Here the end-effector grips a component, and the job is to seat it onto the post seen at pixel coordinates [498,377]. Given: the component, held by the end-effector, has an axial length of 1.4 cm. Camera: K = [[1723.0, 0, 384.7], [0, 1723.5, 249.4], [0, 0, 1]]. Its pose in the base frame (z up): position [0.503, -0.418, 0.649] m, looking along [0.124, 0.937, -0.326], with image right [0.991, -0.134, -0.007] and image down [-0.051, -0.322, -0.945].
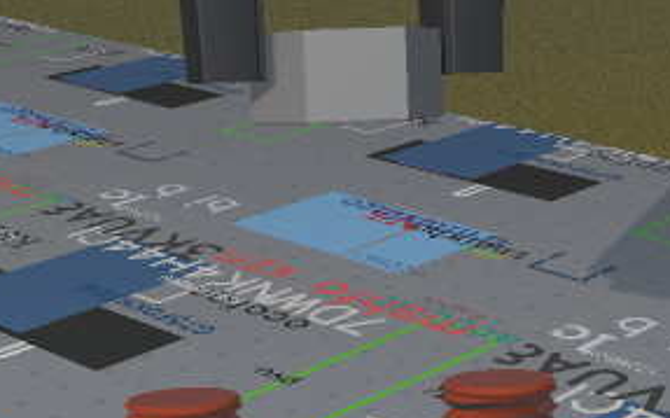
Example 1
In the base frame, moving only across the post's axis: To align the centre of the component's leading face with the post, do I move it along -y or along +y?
-y

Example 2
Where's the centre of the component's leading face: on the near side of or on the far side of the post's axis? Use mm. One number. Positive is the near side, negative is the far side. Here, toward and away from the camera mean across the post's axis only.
-32.8

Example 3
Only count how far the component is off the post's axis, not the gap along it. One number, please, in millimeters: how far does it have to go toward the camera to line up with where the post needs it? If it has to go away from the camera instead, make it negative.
+32.8 mm

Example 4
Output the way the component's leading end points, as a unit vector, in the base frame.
[0.00, -0.23, -0.97]

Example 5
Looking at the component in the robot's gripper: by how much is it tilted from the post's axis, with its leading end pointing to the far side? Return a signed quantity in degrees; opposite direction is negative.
0

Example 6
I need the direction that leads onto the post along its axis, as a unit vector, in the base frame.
[0.00, -0.23, -0.97]

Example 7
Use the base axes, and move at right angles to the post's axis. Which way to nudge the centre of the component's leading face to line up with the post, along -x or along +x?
+x

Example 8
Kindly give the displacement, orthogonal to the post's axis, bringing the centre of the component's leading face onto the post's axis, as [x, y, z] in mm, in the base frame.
[15.3, -34.4, 8.2]

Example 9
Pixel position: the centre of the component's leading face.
[348, 120]

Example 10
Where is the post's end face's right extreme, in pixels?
[552, 376]

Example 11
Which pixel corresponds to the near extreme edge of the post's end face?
[501, 387]

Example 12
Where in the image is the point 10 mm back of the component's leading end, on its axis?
[346, 55]

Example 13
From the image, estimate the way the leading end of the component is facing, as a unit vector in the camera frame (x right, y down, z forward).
[0.04, 0.99, 0.10]

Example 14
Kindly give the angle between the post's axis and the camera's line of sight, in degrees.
80 deg

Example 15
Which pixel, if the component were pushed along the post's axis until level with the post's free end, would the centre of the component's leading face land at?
[357, 345]
